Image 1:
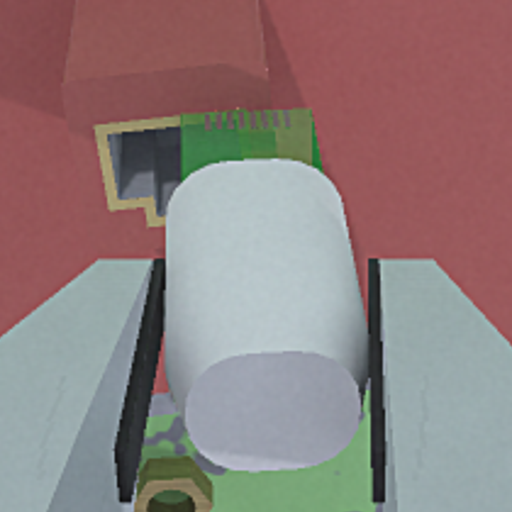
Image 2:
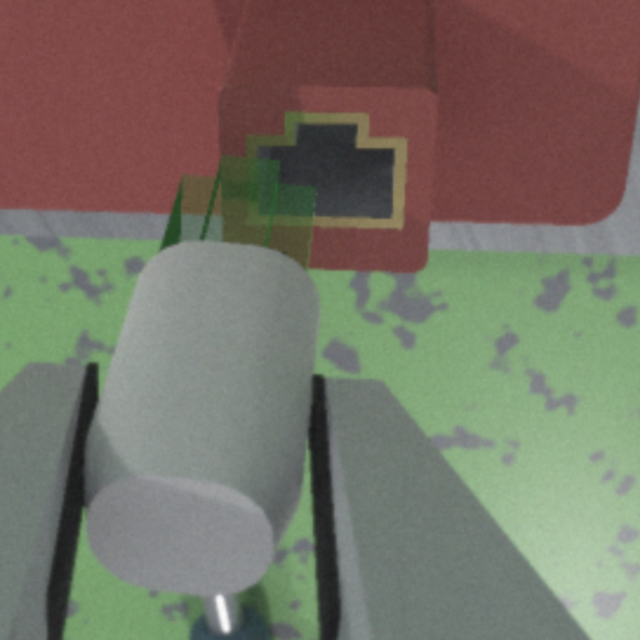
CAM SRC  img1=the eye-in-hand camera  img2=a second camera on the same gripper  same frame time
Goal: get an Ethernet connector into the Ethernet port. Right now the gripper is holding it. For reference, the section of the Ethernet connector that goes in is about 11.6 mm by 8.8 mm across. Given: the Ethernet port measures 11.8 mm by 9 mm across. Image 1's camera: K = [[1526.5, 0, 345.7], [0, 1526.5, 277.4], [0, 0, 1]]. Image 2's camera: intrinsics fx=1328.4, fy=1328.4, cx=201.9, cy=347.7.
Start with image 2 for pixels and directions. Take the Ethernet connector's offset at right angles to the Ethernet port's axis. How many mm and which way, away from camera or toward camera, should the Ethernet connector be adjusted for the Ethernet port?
3 mm toward the camera.

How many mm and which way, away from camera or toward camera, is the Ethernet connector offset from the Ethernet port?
3 mm away from the camera.

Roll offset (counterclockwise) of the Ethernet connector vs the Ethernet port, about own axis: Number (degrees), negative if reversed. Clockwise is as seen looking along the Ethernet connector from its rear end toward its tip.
-4

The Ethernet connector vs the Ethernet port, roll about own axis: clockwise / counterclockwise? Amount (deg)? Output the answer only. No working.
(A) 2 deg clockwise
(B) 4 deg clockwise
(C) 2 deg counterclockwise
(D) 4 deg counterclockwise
B

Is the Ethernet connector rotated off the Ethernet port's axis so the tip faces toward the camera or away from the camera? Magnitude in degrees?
0 deg

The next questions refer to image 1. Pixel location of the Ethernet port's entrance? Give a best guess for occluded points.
(176, 160)

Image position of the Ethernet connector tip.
(247, 143)

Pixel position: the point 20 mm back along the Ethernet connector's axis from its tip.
(258, 252)

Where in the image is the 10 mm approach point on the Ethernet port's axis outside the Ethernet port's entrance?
(176, 211)

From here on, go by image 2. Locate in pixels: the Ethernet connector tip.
(247, 212)

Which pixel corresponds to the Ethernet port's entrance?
(325, 182)

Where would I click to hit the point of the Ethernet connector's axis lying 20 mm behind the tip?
(220, 341)

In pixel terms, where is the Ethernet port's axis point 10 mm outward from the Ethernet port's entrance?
(318, 239)

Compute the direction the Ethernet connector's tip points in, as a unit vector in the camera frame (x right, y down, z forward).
[0.13, -0.57, 0.81]

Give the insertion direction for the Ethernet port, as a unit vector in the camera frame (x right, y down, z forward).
[0.13, -0.57, 0.81]

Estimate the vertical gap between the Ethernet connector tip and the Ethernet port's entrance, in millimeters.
2

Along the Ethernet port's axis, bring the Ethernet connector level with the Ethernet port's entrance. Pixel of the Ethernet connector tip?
(250, 200)

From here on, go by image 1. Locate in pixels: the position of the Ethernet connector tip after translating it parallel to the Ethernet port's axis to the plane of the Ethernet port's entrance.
(246, 132)
